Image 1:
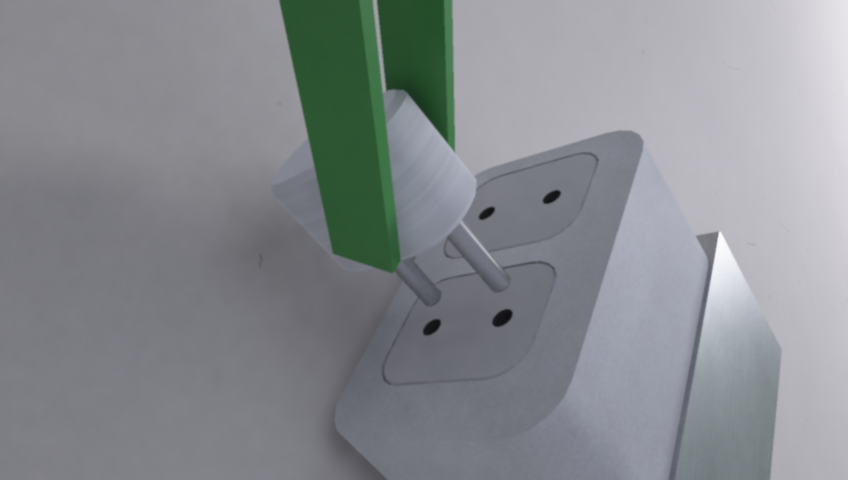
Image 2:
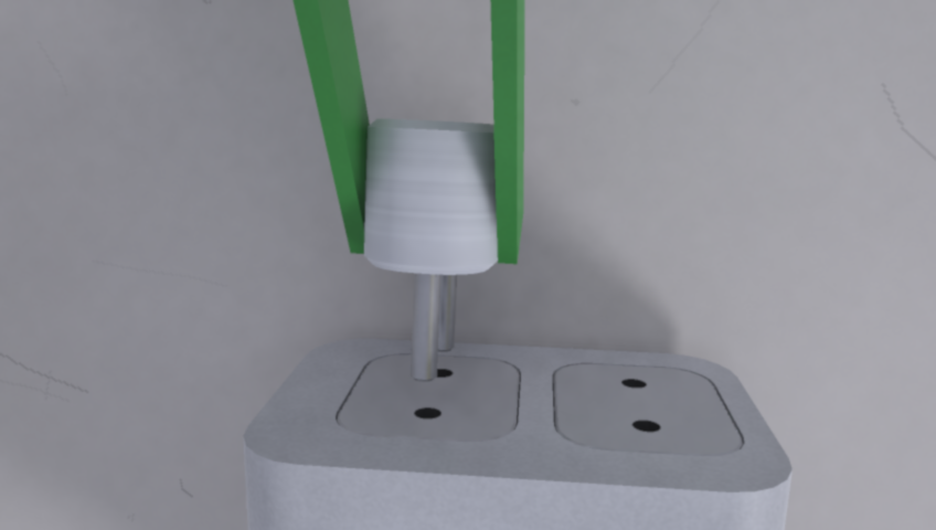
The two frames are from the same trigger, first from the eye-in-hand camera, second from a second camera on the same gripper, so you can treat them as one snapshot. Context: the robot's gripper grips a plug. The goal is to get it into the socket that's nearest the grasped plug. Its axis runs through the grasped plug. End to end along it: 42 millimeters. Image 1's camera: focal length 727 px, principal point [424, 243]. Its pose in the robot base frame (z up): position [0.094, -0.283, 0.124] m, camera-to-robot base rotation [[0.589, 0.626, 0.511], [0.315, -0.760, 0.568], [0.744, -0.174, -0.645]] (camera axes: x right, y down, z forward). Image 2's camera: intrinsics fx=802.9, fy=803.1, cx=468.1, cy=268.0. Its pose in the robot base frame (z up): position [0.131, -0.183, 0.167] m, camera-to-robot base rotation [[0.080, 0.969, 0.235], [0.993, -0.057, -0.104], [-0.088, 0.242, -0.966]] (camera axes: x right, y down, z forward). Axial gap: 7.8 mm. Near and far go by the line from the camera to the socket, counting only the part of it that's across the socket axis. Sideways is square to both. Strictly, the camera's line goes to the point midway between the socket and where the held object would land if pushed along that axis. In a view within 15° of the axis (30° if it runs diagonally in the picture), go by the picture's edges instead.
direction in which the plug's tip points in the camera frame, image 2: [-0.05, 0.99, 0.16]
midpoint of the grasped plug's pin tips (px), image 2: [433, 363]
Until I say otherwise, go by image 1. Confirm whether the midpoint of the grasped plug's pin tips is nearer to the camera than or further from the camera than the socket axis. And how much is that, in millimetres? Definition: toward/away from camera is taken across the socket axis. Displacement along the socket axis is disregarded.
4 mm nearer
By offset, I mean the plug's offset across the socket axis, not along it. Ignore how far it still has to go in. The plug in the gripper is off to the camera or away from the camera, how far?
To the camera, 4 mm.
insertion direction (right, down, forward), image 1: [0.55, 0.70, 0.45]
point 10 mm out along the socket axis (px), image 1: [439, 290]
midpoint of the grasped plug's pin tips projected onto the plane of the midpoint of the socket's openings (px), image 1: [487, 318]
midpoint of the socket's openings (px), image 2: [434, 391]
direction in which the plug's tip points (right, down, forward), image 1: [0.61, 0.70, 0.38]
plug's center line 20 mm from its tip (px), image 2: [438, 250]
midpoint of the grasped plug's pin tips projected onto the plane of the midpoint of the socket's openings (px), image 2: [432, 404]
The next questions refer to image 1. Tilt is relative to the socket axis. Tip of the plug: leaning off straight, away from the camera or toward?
Toward
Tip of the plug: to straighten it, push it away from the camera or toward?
Away
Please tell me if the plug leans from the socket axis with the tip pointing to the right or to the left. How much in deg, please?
3 degrees right
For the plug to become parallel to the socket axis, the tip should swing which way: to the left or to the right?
left
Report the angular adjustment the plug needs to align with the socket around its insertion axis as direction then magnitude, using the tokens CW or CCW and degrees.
CCW 3
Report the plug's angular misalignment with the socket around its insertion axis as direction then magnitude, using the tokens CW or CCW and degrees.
CW 3
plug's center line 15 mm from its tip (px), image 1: [421, 241]
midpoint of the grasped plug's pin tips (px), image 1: [467, 293]
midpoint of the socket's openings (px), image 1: [465, 322]
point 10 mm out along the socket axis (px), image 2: [435, 340]
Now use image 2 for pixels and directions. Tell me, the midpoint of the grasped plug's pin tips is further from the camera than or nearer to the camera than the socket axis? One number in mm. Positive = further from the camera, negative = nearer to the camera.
-6
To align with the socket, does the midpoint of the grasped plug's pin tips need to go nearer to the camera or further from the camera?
further
